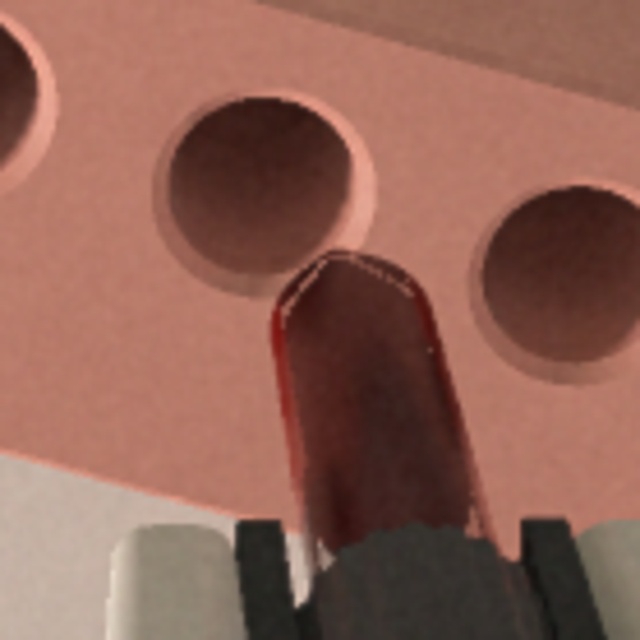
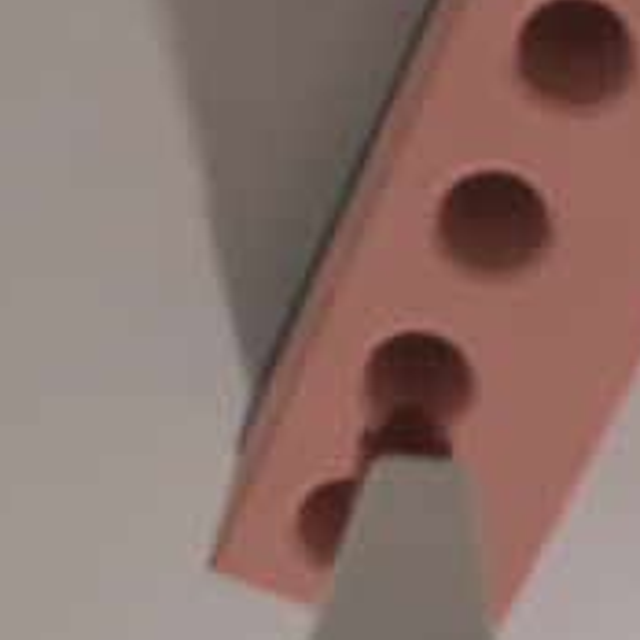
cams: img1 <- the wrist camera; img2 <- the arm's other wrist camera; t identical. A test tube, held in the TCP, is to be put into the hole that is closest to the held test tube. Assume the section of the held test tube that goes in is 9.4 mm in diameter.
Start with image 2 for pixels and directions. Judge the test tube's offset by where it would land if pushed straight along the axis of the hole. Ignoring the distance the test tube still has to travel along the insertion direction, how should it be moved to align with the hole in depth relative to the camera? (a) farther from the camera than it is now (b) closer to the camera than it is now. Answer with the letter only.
a
